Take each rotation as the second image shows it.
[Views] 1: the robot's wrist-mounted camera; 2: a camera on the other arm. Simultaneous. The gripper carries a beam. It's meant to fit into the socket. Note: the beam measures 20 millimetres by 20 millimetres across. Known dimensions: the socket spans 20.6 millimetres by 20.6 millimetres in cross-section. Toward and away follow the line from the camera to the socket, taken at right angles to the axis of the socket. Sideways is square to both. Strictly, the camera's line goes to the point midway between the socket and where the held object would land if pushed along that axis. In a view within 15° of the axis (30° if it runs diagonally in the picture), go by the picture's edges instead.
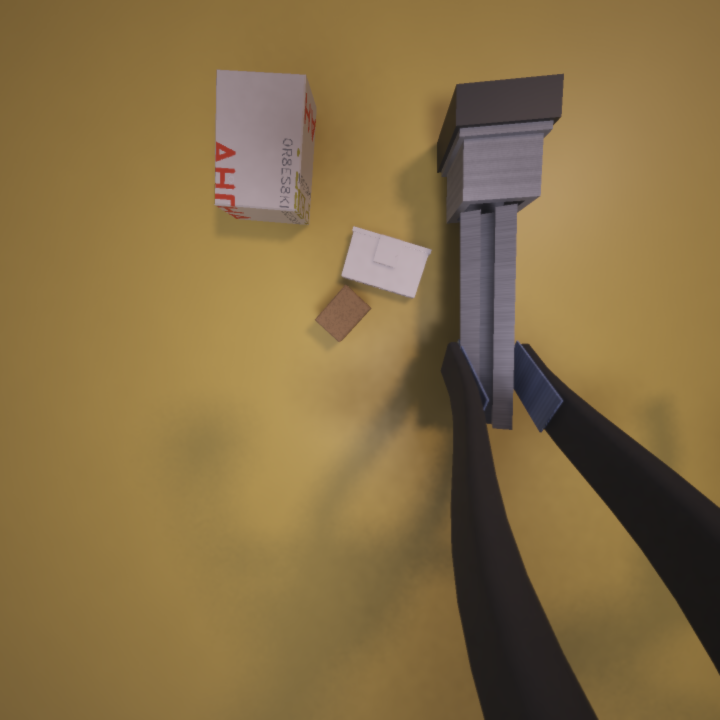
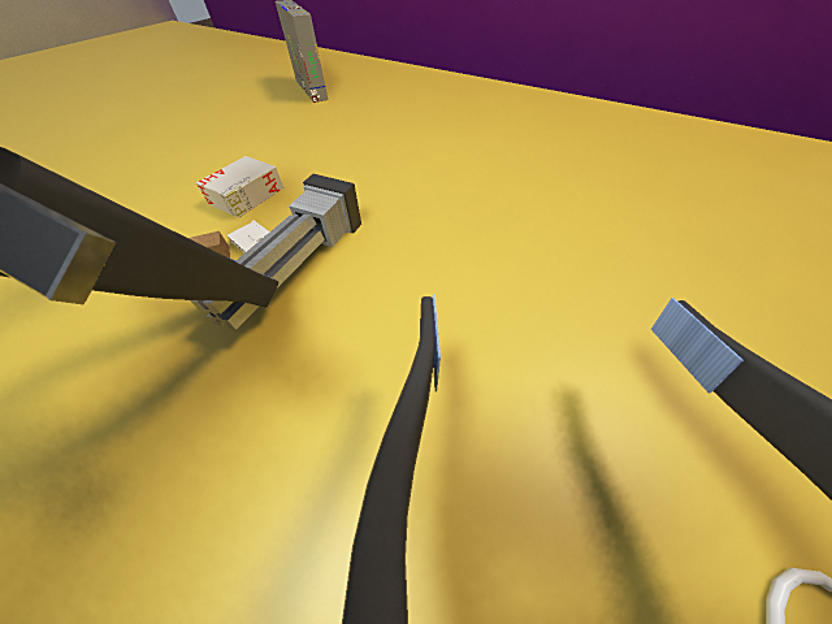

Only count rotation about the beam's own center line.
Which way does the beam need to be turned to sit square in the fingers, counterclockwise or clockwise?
clockwise
